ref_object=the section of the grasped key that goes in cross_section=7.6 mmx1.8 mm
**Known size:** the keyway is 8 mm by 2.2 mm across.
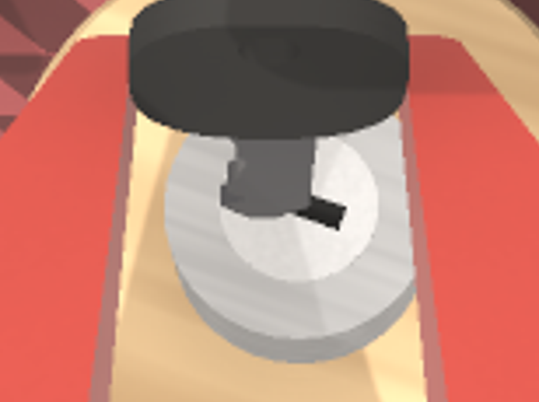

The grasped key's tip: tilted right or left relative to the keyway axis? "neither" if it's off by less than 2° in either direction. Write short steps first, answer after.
Tip at (262, 207)
30 mm back along its center line: (268, 57)
If it were straight, that would be at (245, 59)
The difference has a component of 23.1 px right
At about 14.98 px/mm, that's 23.1 / 14.98 = 1.5 mm
Its back end leans asin(1.5 / 30) = 3° that way, so its tip points left
So: left
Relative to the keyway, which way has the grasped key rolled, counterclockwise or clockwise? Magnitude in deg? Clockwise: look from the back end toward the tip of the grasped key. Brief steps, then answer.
Across its tip, its midline runs from (249, 207) to (275, 207)
Matched to the keyway, that would run from (249, 203) to (275, 212)
So it's rolled about 21° counterclockwise
So: counterclockwise, 21°
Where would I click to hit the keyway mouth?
(298, 203)
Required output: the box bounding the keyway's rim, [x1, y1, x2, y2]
[250, 176, 347, 230]
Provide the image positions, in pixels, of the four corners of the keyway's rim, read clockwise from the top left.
(259, 176), (347, 207), (338, 230), (250, 199)
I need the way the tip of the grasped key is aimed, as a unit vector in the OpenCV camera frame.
[-0.02, 0.48, 0.87]
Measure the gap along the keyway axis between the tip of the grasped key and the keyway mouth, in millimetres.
1.2 mm
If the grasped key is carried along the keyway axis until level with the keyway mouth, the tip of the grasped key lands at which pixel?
(263, 212)
